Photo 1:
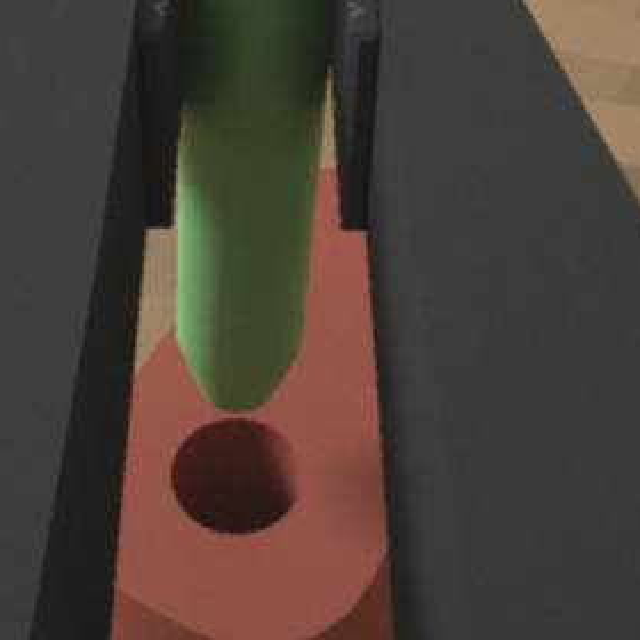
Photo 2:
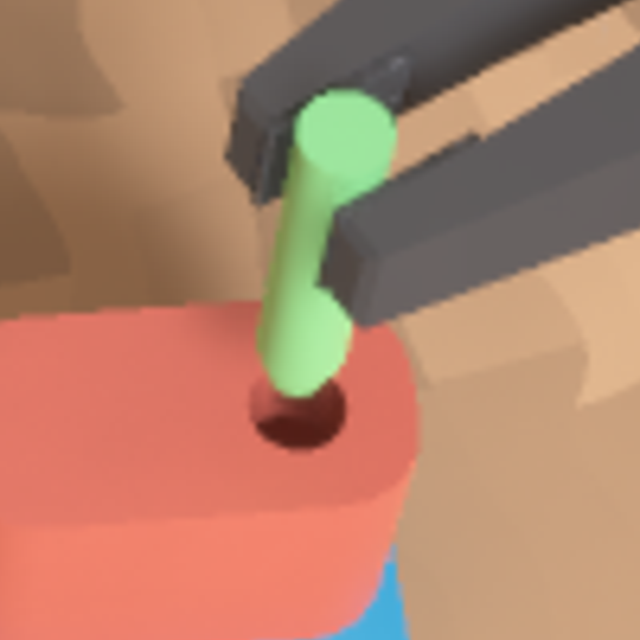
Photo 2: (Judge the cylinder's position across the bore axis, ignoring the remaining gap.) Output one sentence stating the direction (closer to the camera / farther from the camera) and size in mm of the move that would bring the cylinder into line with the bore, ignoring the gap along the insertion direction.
Move it 1.3 mm farther from the camera.
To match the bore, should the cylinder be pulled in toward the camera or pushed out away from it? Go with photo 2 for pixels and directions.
Pushed out
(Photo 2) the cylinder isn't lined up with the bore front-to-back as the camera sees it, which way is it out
forward, toward the camera
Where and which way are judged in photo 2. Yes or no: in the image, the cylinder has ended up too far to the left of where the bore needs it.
Yes
